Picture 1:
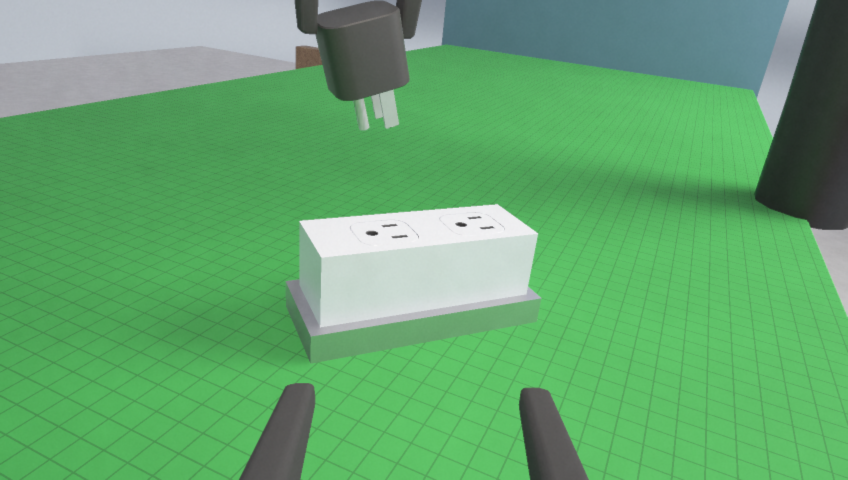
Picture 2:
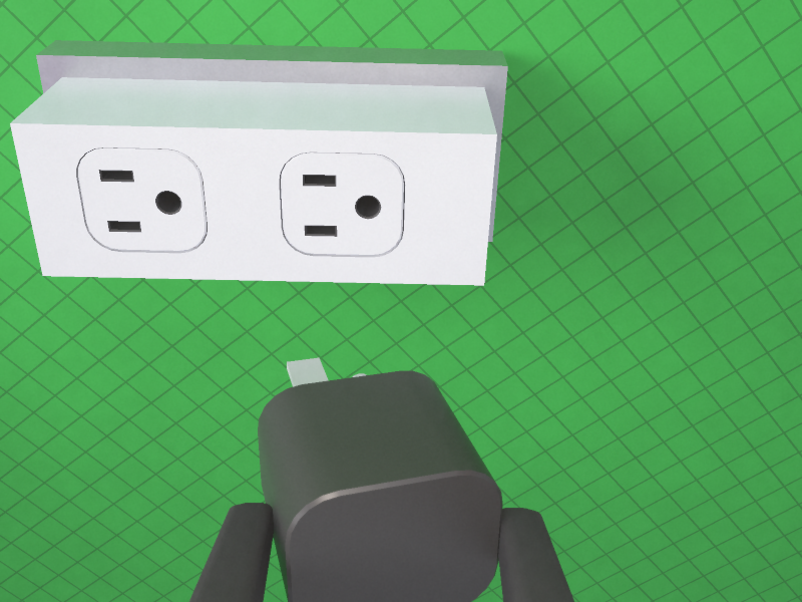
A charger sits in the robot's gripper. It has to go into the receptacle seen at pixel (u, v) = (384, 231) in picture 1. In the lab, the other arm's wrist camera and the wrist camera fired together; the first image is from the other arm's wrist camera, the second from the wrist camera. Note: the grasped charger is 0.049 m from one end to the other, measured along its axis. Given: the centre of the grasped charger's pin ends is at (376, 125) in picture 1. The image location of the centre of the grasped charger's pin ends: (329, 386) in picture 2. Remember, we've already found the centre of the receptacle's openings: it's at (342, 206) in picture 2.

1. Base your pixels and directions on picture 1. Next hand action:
Swing the charger's rear end 13 degrees right and 11 degrees farther from the camera, pivoting on its tip. Shift the charger 6.5 mm right and 16.7 mm closer to the camera. Then push it straight in.
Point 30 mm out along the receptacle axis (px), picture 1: (388, 169)
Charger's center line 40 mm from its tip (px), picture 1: (359, 35)
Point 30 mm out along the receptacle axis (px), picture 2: (333, 270)
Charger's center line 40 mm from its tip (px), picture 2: (382, 518)
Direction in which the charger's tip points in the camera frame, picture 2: [-0.27, -0.42, 0.86]
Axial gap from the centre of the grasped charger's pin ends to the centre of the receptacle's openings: 44.9 mm
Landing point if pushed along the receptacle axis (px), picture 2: (342, 274)
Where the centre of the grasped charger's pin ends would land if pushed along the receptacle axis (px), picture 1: (371, 216)
